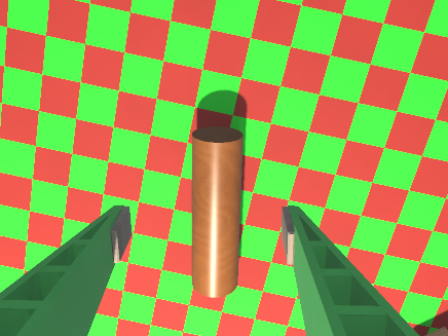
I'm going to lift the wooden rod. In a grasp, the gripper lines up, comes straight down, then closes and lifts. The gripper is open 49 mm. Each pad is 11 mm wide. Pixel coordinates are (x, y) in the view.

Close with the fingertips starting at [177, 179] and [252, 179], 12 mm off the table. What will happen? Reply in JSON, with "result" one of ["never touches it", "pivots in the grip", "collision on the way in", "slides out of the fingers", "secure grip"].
{"result": "secure grip"}
